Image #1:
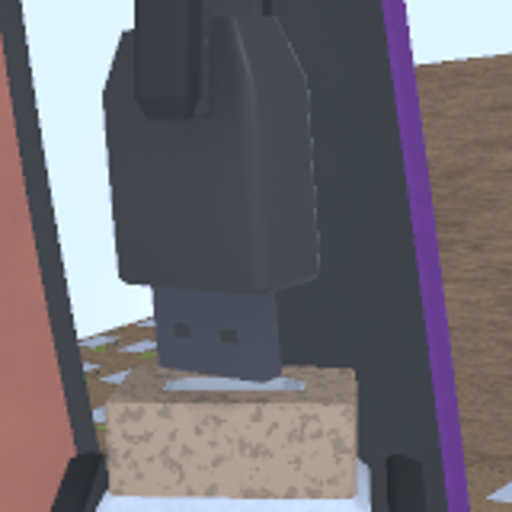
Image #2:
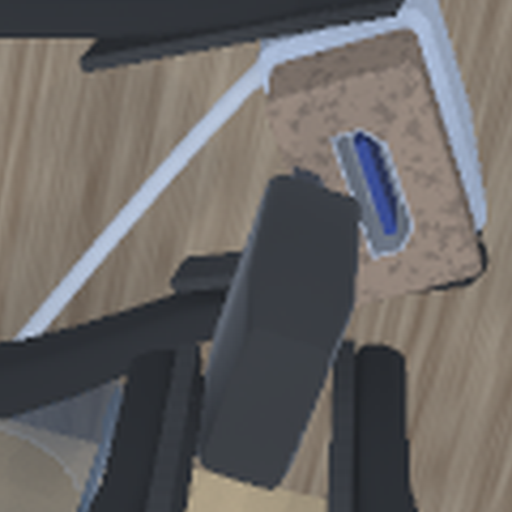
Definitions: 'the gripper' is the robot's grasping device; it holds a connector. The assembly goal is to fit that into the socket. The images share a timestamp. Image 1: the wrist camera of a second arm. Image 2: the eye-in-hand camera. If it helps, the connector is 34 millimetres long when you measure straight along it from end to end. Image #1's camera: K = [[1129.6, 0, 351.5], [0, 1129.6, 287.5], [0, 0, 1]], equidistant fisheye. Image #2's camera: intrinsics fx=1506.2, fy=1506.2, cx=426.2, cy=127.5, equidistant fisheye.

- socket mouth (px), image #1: [235, 384]
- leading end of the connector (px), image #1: [224, 370]
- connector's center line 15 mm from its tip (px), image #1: [211, 219]
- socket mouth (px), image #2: [376, 192]
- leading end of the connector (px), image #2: [294, 230]
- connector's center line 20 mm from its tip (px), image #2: [277, 328]
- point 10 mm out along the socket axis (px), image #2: [377, 240]
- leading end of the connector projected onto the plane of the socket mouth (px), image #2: [295, 213]
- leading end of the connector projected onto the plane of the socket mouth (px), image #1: [225, 406]

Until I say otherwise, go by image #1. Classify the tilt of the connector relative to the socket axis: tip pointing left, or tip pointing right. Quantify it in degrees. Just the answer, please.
3.8° right

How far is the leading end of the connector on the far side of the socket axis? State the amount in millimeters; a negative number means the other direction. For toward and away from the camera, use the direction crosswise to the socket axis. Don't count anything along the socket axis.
-8.7

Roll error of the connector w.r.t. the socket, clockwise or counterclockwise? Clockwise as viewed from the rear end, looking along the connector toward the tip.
clockwise
